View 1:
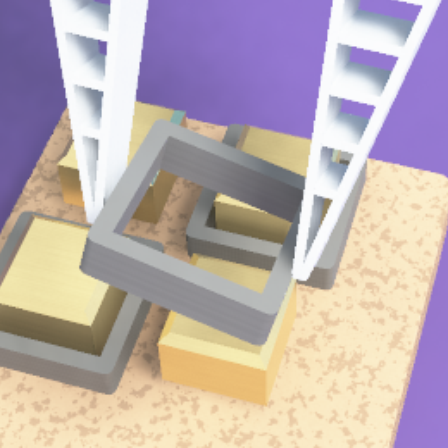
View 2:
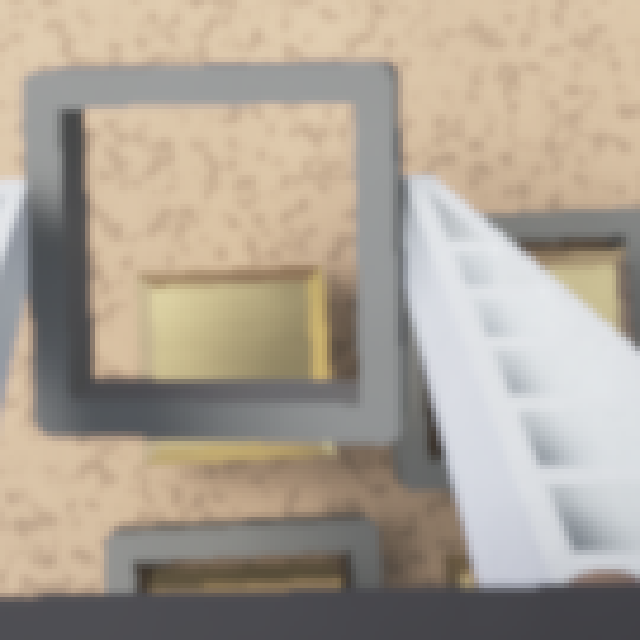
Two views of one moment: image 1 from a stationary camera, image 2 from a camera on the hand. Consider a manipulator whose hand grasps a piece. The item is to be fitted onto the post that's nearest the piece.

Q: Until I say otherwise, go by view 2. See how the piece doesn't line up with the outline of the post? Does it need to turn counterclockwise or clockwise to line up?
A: counterclockwise
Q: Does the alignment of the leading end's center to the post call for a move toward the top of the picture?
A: No
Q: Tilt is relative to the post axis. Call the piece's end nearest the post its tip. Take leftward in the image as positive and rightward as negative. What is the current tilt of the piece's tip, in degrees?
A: -11.4°
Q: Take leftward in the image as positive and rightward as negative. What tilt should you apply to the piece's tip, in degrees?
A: 11.4°
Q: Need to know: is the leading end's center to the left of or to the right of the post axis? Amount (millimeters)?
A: 1 mm left
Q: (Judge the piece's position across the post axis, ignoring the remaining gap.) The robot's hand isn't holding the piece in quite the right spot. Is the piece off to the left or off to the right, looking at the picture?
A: It's off to the left.
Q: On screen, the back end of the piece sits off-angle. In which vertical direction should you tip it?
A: Up
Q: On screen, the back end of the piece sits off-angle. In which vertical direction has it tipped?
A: Down
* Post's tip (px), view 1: (228, 304)
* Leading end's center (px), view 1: (202, 243)
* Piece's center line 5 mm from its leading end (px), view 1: (208, 225)
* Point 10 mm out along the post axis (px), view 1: (226, 277)
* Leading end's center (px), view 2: (226, 240)
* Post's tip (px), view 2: (233, 364)
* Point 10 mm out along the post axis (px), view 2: (234, 366)
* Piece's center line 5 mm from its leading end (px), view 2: (216, 248)
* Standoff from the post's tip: 40 mm
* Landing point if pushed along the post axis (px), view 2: (224, 256)
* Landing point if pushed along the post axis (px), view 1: (210, 358)
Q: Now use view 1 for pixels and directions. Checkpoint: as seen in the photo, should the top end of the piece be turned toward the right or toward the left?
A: left
